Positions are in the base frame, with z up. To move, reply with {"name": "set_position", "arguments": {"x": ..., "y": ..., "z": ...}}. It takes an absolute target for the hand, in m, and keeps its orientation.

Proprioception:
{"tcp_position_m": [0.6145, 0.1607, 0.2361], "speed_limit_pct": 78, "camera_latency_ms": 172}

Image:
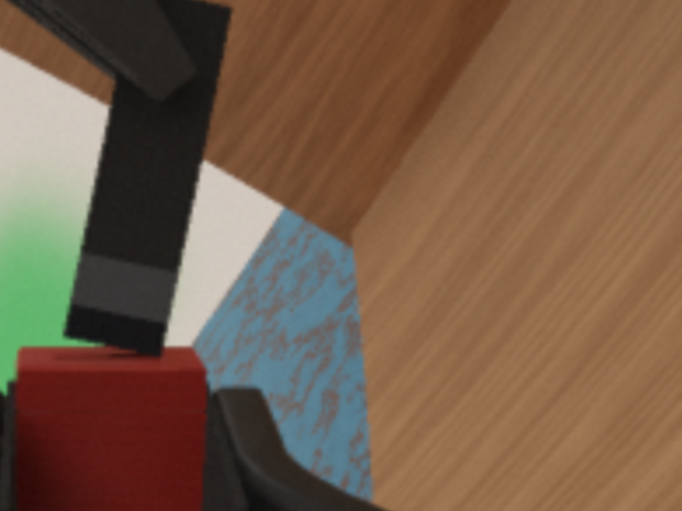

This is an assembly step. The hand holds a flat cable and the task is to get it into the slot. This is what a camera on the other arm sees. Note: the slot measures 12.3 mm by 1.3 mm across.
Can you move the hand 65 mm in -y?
{"name": "set_position", "arguments": {"x": 0.6145, "y": 0.0957, "z": 0.2361}}
